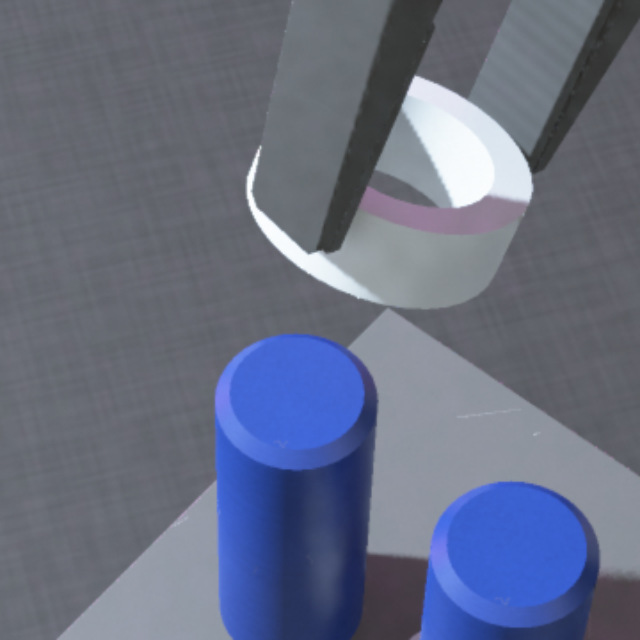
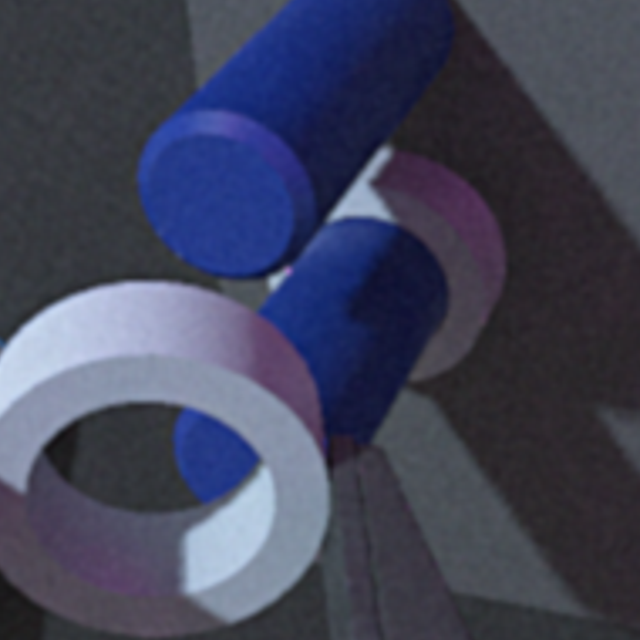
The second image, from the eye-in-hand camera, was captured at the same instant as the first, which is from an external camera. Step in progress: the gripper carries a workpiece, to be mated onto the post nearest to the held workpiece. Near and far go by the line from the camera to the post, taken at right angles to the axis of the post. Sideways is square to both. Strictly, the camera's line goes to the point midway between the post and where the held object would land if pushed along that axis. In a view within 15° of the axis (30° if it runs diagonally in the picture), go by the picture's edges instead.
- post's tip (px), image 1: (296, 392)
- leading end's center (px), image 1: (372, 222)
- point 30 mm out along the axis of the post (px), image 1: (300, 262)
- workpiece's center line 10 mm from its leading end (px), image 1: (399, 160)
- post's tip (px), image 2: (218, 205)
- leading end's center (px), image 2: (151, 422)
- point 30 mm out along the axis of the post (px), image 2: (105, 334)
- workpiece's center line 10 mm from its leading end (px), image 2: (149, 487)
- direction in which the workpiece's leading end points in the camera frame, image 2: [0.06, -0.46, 0.88]
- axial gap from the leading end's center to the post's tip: 36.0 mm
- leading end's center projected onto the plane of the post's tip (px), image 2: (280, 254)
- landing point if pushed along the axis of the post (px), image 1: (362, 381)

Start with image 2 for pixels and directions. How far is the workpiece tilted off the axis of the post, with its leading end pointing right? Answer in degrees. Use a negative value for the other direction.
-20

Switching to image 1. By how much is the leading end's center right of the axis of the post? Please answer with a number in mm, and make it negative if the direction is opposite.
8.9

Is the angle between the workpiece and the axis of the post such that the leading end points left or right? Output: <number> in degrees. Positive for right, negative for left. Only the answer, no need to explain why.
-17

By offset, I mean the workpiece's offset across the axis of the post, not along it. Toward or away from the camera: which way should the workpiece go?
Toward the camera

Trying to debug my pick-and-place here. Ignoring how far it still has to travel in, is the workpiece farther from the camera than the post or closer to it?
Farther
